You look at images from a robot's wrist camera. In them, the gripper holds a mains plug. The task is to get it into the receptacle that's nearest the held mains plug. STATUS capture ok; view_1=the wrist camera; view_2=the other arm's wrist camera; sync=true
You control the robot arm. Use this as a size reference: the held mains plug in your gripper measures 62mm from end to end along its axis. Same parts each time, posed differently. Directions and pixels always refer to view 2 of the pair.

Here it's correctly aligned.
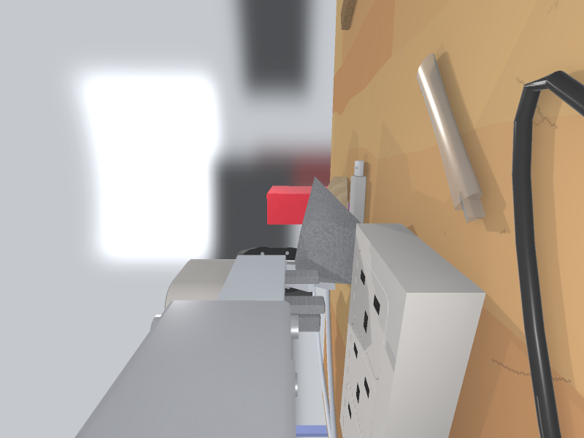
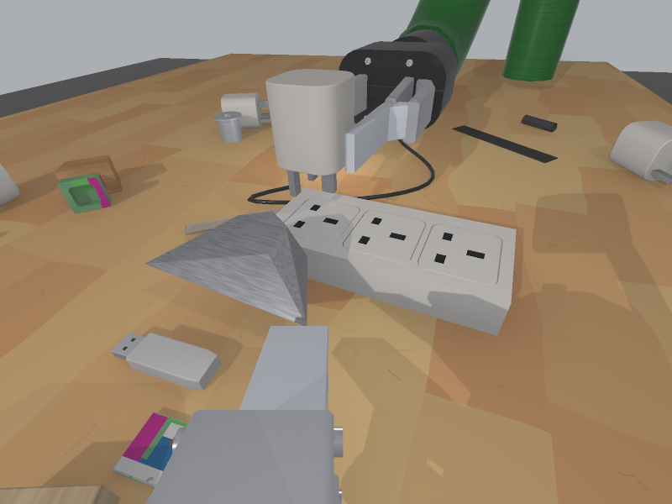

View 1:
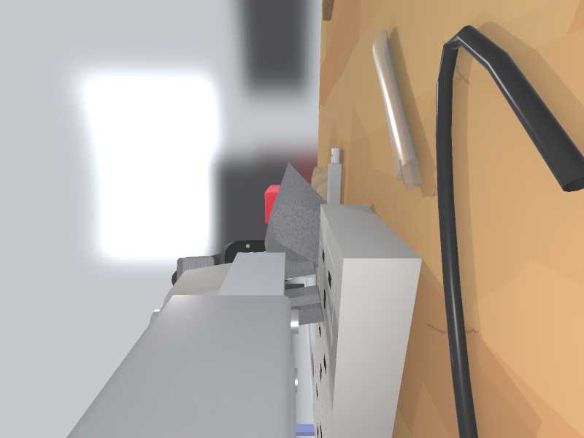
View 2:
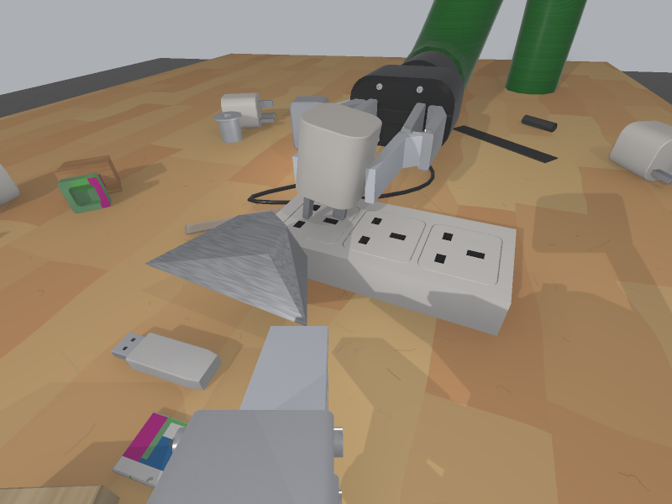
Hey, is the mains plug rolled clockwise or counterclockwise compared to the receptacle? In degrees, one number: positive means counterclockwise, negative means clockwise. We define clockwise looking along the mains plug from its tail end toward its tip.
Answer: 0
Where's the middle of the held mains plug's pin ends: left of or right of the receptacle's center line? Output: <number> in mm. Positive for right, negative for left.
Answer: 5.3
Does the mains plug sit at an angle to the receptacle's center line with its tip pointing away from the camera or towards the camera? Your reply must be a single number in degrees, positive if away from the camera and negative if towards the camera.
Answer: 5
